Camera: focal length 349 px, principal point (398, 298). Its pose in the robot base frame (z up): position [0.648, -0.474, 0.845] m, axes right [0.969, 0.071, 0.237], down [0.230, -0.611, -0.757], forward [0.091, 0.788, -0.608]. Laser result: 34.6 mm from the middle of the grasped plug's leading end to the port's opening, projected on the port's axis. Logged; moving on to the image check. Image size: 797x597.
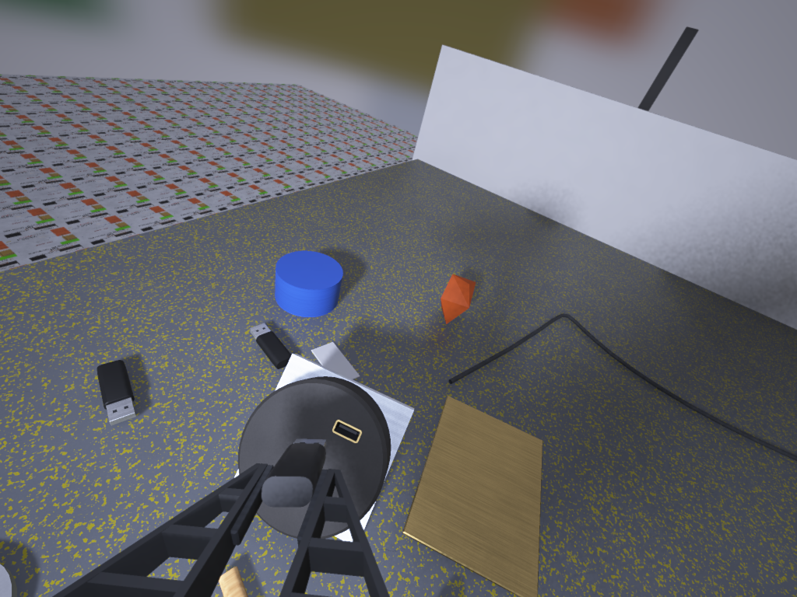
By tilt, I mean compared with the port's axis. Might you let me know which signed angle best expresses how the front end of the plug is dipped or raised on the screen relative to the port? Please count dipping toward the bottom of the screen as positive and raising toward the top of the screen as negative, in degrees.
-2°

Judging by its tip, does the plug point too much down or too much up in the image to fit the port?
up

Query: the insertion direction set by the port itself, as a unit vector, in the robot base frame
[0.20, 0.69, -0.70]

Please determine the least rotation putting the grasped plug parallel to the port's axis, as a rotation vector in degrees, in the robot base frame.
[0, -7, -7]

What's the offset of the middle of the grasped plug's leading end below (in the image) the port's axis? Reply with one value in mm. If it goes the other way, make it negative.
-2.3

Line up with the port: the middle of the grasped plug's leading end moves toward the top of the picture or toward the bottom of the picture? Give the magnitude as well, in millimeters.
2.3 mm down

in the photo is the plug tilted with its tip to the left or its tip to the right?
left

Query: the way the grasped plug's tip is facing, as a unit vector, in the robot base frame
[0.03, 0.71, -0.71]

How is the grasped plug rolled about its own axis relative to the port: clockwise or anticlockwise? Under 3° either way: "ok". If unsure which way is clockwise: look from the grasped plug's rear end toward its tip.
anticlockwise

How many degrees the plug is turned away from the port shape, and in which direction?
21° counterclockwise
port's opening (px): (347, 431)
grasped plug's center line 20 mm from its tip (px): (302, 462)
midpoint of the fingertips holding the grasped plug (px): (298, 472)
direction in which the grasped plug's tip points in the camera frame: [-0.09, 0.11, 0.99]
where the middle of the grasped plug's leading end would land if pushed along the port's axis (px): (333, 426)
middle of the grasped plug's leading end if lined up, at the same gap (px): (327, 451)
